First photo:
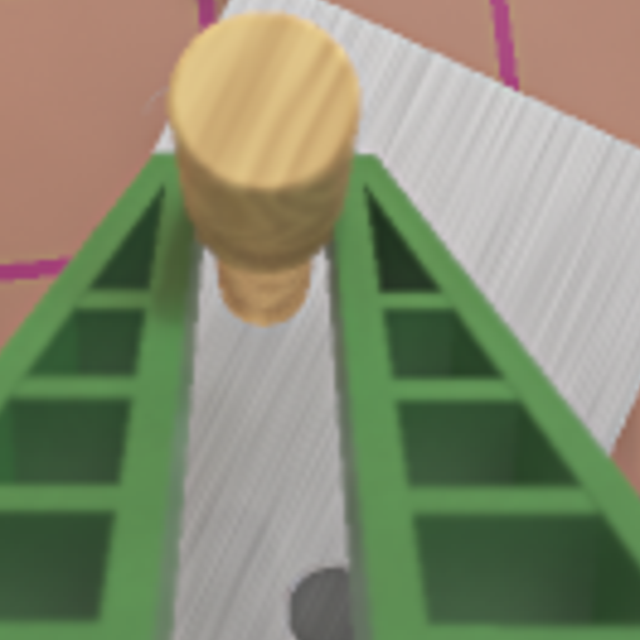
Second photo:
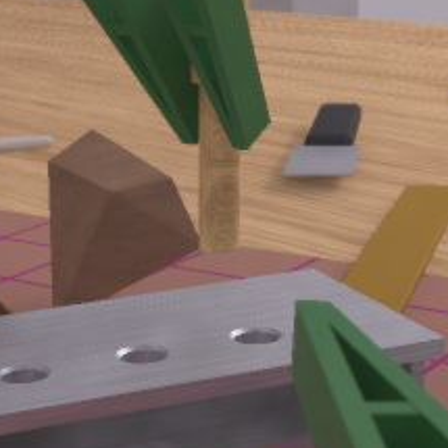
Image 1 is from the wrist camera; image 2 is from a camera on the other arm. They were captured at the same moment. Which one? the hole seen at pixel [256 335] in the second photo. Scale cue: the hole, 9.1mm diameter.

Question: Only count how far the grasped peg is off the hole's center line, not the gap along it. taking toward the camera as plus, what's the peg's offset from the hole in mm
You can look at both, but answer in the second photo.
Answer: -18.9 mm
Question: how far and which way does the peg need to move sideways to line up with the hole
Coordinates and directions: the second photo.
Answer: 7.4 mm right
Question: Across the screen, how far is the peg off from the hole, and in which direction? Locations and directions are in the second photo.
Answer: 7.4 mm to the left
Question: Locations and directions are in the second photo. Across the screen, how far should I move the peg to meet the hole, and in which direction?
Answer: 7.4 mm to the right
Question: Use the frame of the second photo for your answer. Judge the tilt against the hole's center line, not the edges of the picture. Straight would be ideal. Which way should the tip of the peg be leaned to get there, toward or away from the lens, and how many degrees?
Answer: Away from the lens, 4°
